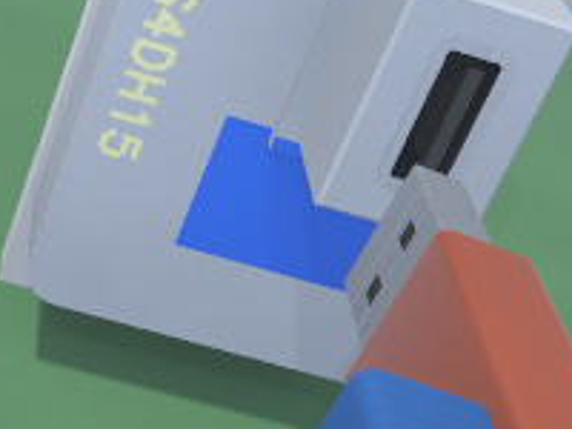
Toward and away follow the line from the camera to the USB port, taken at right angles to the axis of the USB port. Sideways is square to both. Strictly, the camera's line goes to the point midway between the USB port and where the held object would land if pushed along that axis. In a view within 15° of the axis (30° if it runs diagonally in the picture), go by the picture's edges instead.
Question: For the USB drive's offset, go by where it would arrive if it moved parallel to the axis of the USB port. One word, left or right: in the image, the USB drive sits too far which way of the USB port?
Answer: left
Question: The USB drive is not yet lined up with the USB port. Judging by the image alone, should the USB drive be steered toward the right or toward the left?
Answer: Toward the right
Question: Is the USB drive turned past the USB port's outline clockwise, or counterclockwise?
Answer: clockwise
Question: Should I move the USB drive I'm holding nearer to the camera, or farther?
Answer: I should move it nearer.
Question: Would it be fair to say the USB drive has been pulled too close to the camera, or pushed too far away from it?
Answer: pushed
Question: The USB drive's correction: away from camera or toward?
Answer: Toward the camera.
